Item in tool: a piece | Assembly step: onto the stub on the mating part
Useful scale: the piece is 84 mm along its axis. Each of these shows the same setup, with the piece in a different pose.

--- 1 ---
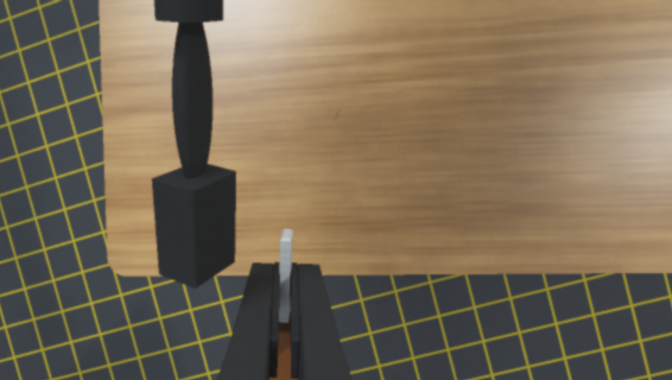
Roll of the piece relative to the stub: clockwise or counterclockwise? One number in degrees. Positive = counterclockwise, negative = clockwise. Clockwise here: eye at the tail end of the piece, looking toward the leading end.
-26
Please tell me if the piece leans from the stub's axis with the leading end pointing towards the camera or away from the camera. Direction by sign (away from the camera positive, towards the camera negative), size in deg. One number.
2
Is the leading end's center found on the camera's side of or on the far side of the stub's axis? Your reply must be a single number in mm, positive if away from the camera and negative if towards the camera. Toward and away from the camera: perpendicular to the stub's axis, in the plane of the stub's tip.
-24.6
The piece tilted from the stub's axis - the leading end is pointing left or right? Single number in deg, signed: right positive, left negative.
-2
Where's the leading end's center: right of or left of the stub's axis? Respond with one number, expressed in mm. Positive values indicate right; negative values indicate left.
-20.6
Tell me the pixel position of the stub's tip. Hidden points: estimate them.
(286, 233)
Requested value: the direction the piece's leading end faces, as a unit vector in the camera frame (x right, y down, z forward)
[-0.05, 0.85, 0.52]
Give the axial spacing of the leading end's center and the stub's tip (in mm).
3.0

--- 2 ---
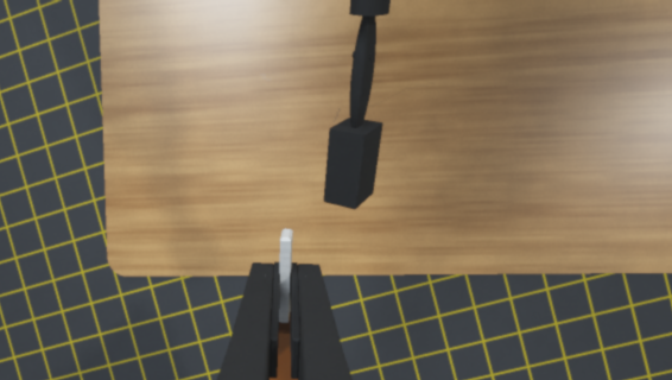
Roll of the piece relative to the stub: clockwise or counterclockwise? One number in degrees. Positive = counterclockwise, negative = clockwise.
-24
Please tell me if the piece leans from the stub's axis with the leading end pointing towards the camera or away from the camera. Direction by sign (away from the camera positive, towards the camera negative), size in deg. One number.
3
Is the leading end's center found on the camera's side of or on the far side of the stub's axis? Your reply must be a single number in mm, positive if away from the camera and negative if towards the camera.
19.9
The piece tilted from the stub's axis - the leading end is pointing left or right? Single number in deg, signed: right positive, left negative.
-1
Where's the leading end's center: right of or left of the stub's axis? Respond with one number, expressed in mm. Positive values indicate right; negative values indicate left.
16.1
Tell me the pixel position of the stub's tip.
(286, 233)
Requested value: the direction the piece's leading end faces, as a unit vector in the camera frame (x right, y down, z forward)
[-0.02, 0.84, 0.54]
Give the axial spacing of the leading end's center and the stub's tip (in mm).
3.1

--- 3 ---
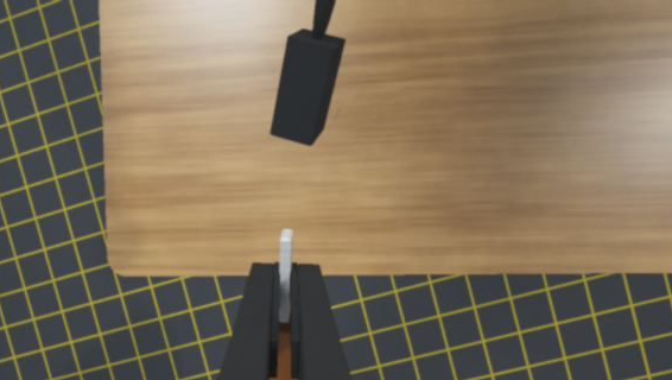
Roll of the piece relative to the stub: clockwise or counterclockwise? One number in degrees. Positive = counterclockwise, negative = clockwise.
-10
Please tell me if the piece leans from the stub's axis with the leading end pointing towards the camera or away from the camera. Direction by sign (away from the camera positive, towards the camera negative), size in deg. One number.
6
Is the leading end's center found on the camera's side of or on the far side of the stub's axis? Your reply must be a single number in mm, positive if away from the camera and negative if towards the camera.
-0.1
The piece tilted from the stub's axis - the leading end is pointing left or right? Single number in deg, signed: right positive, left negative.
-10
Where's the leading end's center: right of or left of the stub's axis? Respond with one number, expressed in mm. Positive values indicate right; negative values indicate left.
2.0
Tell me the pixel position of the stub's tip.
(286, 233)
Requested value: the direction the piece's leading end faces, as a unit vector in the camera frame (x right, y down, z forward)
[-0.18, 0.79, 0.58]
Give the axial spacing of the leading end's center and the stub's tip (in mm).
25.5

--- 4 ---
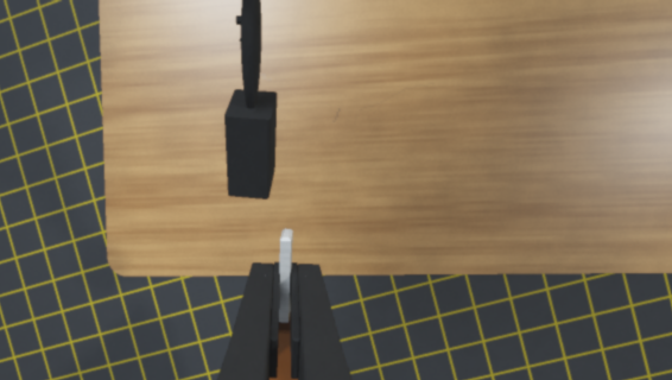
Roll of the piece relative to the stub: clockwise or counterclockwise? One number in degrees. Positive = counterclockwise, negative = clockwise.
-1
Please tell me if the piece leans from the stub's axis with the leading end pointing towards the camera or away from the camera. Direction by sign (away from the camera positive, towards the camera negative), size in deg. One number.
15
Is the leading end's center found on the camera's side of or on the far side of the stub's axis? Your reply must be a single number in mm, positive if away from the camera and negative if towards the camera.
2.2
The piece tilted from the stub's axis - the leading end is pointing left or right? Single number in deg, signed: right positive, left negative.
-1
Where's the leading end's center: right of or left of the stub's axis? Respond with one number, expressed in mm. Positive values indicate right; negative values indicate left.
-8.8
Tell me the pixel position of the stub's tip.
(286, 233)
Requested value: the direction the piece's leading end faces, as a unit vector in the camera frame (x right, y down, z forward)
[-0.02, 0.72, 0.70]
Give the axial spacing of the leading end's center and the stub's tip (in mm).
12.6

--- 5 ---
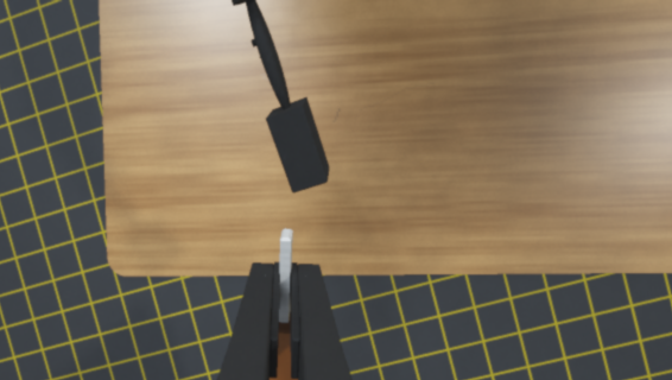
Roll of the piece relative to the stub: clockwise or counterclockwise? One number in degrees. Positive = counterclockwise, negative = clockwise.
-2
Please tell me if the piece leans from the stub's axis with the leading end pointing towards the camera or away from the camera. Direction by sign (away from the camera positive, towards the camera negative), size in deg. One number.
-3
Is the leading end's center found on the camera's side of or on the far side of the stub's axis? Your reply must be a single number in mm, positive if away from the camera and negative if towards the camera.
15.8
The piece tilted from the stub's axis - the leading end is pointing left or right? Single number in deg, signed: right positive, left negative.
21
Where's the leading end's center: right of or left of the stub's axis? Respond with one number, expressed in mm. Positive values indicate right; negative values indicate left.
6.1
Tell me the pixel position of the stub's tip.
(286, 233)
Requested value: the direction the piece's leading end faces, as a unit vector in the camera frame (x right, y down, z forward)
[0.35, 0.84, 0.41]
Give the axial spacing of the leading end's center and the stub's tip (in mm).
9.0

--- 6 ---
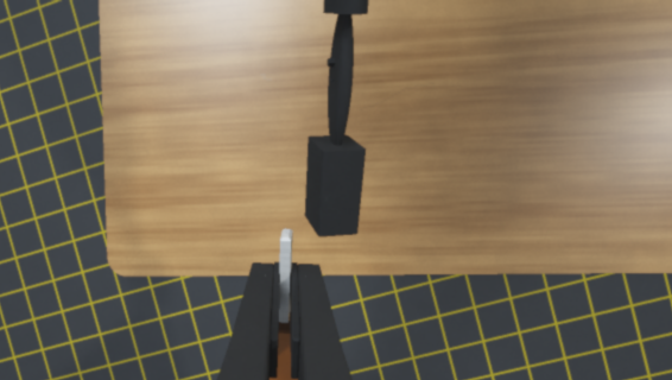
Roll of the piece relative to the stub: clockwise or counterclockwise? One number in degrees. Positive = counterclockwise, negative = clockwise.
16
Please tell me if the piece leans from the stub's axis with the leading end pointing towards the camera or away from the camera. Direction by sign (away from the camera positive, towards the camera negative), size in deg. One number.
0
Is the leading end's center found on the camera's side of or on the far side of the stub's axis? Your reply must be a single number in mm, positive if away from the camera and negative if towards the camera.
-1.8
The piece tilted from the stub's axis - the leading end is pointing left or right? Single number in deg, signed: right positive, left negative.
0
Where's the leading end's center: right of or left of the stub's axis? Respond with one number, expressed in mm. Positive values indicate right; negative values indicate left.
10.9
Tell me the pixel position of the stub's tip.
(286, 233)
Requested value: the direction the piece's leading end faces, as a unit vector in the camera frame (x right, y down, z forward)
[-0.01, 0.87, 0.49]
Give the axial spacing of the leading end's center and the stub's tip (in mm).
3.5

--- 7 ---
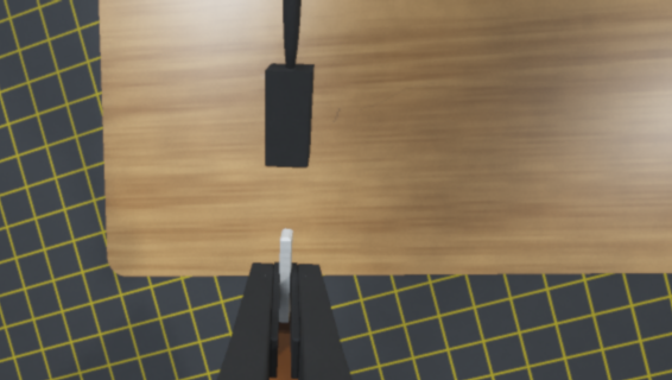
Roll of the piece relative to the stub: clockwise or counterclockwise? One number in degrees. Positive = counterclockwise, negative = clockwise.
0
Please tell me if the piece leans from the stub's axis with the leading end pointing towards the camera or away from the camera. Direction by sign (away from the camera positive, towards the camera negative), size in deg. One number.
0
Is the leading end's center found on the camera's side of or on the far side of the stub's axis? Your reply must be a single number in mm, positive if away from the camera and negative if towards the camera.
0.0
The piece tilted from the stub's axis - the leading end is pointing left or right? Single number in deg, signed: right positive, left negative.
0
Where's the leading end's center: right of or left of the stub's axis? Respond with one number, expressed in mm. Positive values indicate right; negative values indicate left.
0.0
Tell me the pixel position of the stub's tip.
(286, 233)
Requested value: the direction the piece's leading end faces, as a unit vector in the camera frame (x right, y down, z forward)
[-0.01, 0.87, 0.49]
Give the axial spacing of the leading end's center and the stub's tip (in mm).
19.1

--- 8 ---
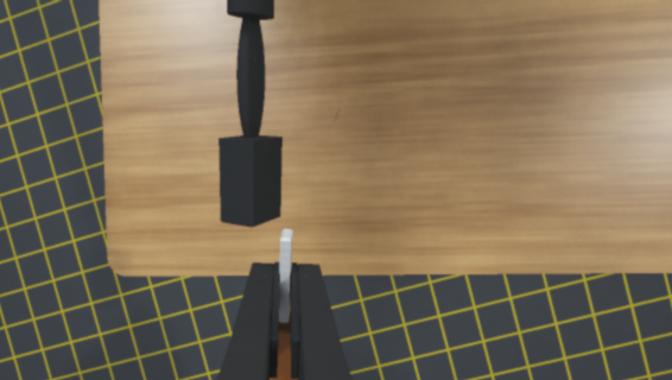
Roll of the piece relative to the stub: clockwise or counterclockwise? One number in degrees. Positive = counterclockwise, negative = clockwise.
-26
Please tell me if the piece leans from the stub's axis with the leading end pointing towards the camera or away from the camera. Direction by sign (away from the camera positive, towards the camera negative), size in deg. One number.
-9
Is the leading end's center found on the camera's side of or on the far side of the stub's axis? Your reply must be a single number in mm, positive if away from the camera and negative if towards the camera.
1.6
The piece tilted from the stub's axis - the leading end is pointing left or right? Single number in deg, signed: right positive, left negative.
0
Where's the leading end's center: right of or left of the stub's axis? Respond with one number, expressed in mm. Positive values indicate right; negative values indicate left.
-9.1
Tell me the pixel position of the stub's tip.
(286, 233)
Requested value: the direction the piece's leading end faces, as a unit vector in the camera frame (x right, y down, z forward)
[-0.01, 0.93, 0.36]
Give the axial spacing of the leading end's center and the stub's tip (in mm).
3.0
